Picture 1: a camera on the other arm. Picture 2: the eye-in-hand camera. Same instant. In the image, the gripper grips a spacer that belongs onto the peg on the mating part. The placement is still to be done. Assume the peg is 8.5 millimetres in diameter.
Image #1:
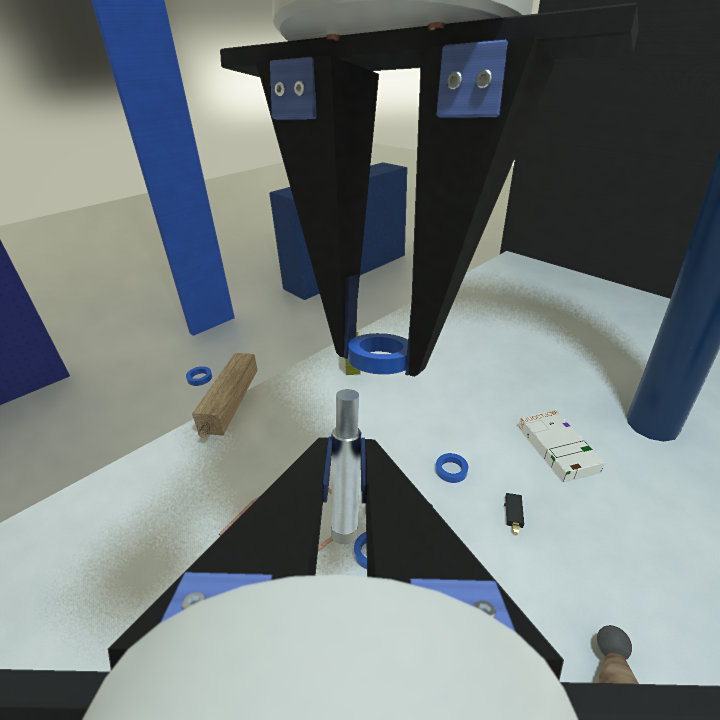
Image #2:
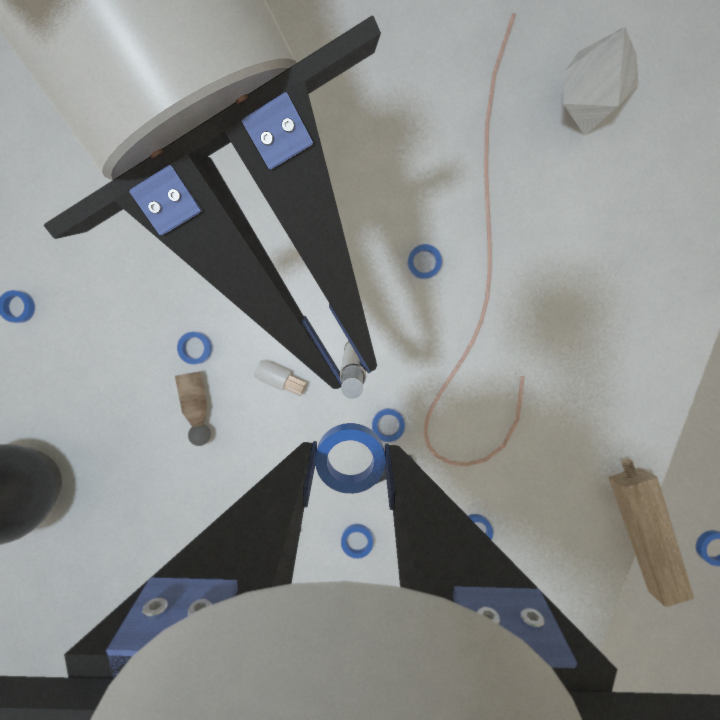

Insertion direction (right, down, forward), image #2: [0.01, -0.24, 0.97]
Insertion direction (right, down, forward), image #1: [-0.03, 0.91, 0.42]
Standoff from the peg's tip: 3.8 mm
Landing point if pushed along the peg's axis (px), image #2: (350, 450)
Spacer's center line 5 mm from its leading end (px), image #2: (350, 460)
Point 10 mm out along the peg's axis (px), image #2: (351, 396)
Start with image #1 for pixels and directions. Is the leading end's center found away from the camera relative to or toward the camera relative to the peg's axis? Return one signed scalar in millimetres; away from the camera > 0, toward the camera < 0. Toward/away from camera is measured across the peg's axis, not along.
22.8
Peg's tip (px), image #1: (347, 394)
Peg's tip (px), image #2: (352, 388)
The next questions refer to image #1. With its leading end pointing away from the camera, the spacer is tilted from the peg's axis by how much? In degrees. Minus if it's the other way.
0
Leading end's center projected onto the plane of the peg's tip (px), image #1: (380, 368)
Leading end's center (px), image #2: (350, 454)
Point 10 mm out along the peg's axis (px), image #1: (348, 370)
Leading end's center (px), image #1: (380, 360)
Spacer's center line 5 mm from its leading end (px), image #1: (381, 349)
